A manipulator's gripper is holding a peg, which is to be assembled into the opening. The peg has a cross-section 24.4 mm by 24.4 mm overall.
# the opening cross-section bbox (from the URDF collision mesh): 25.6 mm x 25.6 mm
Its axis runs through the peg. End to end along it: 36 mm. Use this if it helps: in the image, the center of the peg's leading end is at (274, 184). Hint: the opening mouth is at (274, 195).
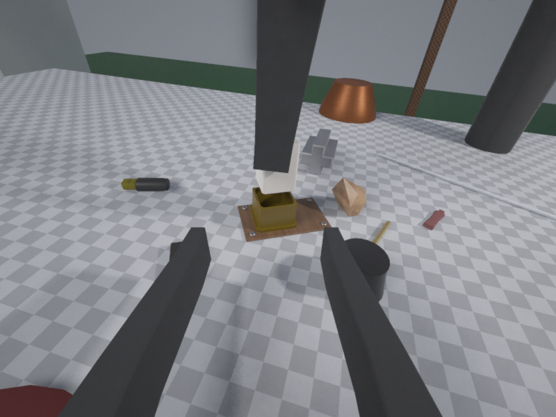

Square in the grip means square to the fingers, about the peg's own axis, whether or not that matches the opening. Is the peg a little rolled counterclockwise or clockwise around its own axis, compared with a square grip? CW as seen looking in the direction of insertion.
Counterclockwise
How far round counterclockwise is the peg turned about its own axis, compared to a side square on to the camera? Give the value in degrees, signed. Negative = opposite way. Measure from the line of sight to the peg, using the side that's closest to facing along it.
+17
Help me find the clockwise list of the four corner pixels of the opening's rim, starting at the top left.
(254, 188), (285, 185), (295, 203), (261, 207)
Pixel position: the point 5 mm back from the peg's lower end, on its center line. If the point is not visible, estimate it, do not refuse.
(275, 178)
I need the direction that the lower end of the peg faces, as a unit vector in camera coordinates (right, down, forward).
[-0.06, 0.79, 0.61]
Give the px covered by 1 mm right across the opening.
1.3
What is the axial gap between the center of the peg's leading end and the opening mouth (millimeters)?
10.7 mm
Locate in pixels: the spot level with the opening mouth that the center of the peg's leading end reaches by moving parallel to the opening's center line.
(274, 196)
